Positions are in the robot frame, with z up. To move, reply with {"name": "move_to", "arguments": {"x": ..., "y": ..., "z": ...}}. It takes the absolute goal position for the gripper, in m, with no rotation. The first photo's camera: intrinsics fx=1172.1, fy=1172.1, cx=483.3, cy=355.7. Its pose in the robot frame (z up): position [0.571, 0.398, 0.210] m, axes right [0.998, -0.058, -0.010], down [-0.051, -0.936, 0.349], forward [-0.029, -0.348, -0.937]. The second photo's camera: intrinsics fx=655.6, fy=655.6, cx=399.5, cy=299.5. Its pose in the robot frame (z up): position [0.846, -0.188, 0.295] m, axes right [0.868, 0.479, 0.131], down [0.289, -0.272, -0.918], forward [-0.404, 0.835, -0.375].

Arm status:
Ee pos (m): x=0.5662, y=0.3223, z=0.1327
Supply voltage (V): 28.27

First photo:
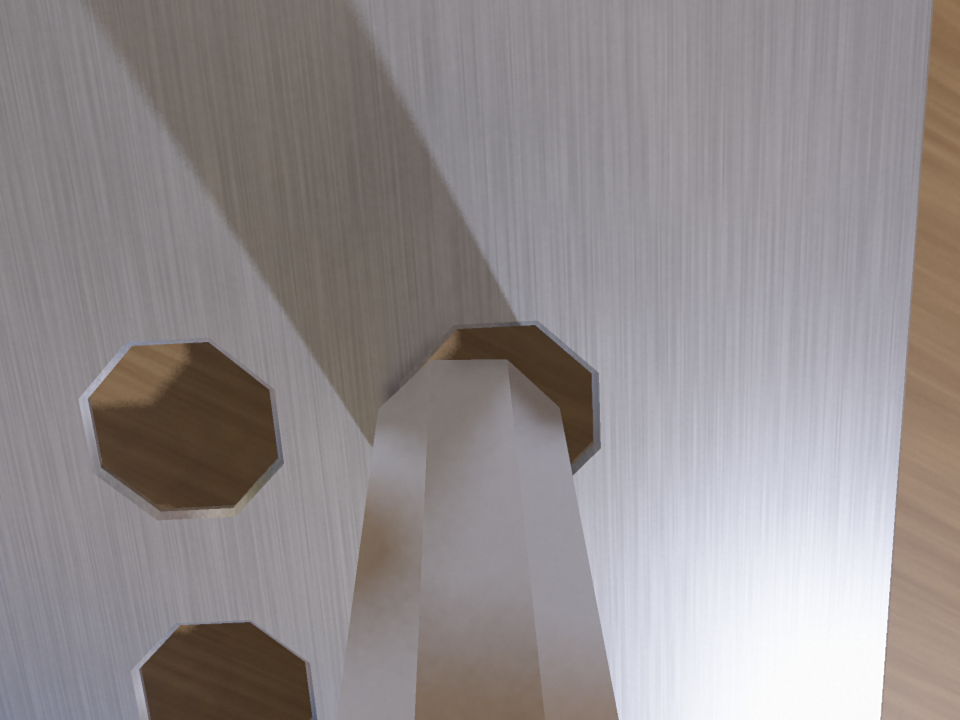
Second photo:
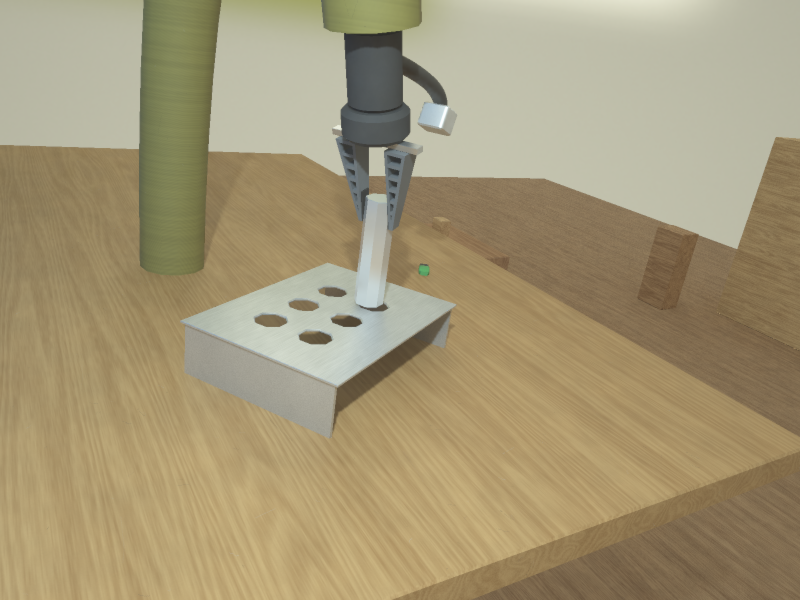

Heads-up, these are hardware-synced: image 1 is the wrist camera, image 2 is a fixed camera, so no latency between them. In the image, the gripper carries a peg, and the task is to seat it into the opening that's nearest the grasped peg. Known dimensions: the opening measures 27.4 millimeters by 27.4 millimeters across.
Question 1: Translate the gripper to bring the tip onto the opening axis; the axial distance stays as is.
{"name": "move_to", "arguments": {"x": 0.5711, "y": 0.3247, "z": 0.1327}}
